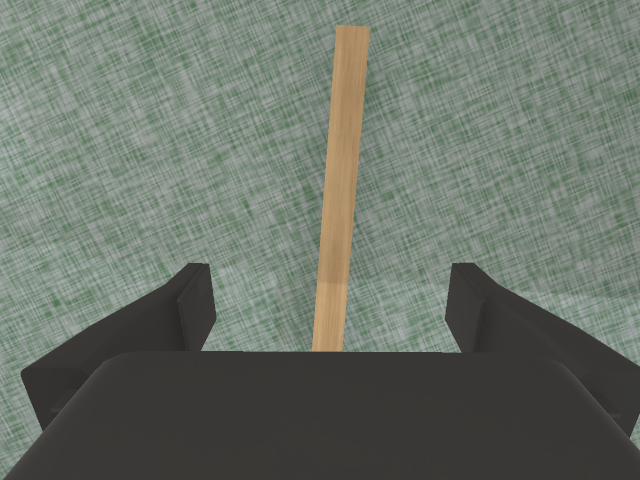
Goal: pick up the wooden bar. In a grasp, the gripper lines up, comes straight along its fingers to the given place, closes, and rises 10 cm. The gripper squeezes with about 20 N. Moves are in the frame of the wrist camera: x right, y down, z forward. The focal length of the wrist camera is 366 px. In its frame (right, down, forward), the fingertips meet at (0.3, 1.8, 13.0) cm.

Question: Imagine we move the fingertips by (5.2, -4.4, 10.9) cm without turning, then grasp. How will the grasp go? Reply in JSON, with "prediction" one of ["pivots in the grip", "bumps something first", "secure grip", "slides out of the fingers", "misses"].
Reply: {"prediction": "bumps something first"}

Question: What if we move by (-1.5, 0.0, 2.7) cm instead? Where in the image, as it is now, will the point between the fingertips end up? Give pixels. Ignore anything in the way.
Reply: (293, 282)

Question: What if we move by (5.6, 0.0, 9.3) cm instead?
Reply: (418, 270)

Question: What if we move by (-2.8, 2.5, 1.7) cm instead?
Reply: (259, 348)

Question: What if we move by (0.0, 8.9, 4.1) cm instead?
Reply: (327, 470)
